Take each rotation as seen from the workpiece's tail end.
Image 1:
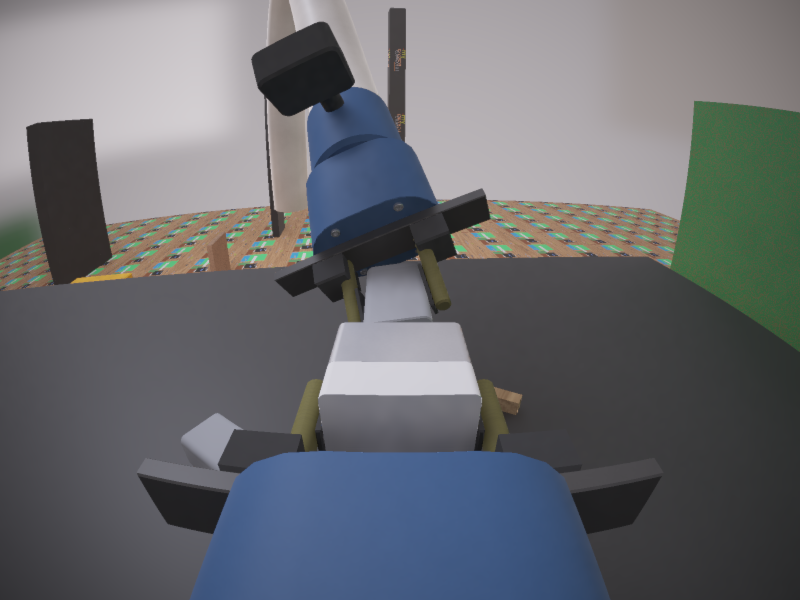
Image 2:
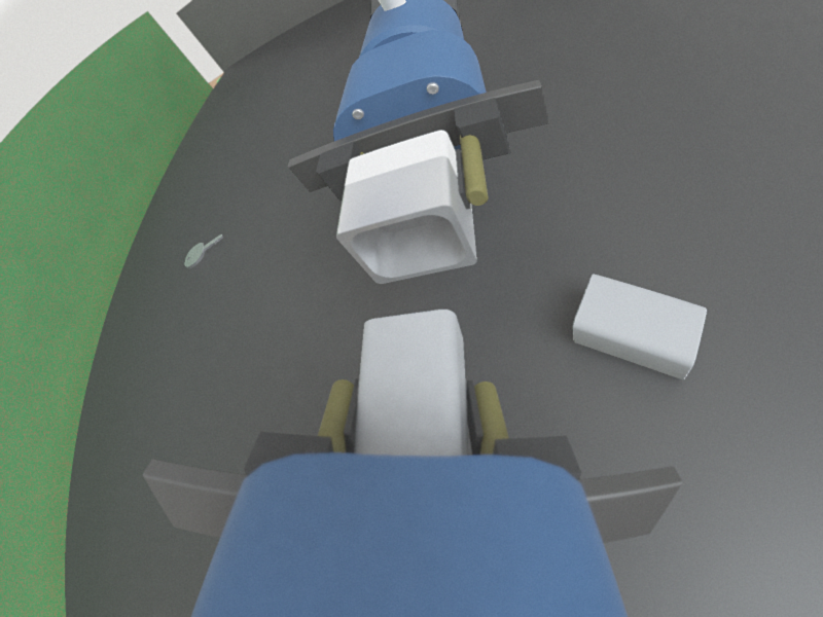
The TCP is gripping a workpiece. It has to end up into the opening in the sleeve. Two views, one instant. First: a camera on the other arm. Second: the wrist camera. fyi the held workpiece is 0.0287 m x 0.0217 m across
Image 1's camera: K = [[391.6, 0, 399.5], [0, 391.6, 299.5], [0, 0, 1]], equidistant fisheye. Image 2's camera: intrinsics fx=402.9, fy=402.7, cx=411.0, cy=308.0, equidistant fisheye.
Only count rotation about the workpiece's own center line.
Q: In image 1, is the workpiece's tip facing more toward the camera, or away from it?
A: Toward

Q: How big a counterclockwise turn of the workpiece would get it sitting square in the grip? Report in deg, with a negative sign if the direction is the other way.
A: -15

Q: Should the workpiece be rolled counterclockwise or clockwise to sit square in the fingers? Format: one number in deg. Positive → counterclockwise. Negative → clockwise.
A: -15
